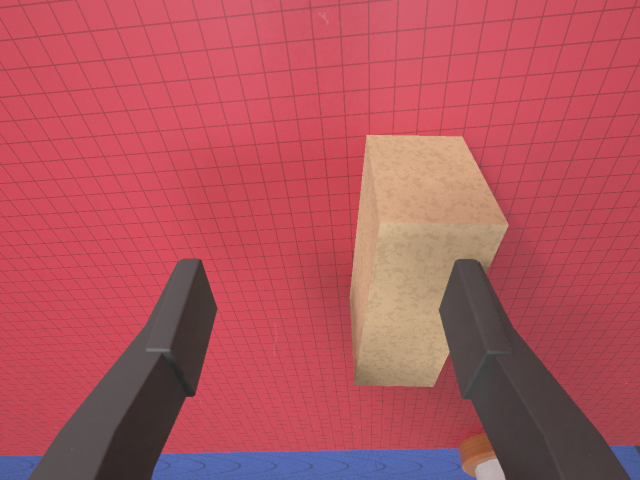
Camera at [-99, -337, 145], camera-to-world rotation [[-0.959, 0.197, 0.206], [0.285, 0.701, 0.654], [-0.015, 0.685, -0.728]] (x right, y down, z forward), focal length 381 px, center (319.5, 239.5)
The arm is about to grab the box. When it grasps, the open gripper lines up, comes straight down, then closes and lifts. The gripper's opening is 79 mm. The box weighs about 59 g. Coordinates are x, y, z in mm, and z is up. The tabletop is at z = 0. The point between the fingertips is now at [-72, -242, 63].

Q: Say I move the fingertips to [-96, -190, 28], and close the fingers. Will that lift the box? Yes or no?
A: Yes

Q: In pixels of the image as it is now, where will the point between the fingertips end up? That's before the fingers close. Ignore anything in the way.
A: [404, 290]

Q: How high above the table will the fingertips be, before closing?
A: 28 mm
